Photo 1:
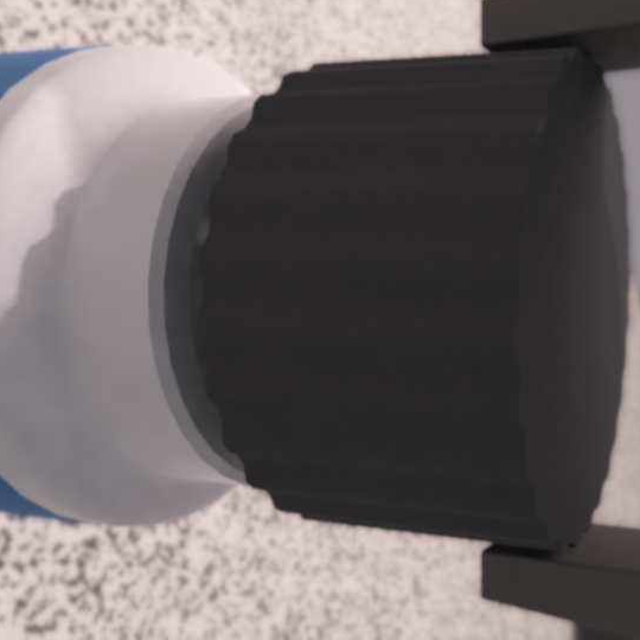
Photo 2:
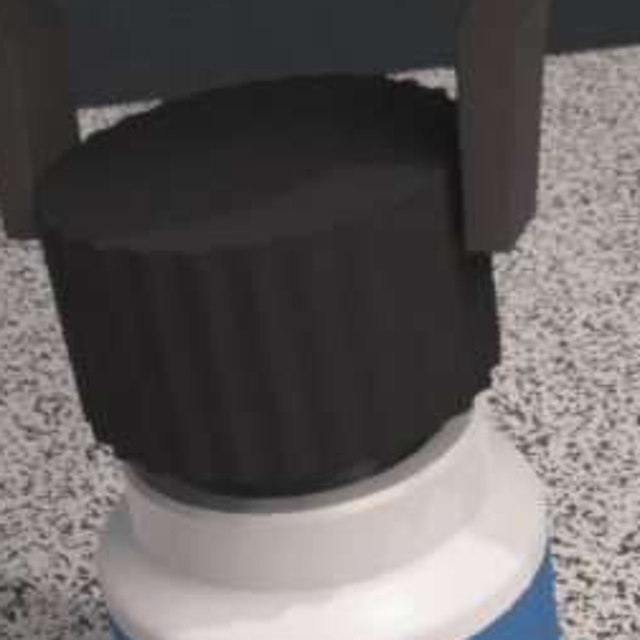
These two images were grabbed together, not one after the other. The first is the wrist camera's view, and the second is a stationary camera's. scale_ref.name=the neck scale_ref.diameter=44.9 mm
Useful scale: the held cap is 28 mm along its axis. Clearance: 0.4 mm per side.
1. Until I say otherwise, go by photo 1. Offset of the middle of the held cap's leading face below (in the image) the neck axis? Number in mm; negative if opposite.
0.0
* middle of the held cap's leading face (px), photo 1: [352, 292]
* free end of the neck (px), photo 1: [301, 291]
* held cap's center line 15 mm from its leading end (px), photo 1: [474, 296]
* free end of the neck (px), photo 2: [296, 413]
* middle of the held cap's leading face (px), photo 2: [288, 367]
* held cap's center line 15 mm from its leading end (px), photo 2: [268, 256]
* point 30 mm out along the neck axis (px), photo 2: [256, 189]
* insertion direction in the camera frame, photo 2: [0.19, 0.87, 0.45]
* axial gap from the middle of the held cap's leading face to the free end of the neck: 6.6 mm
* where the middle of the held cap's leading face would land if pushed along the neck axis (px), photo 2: [296, 414]
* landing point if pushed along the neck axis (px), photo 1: [302, 291]
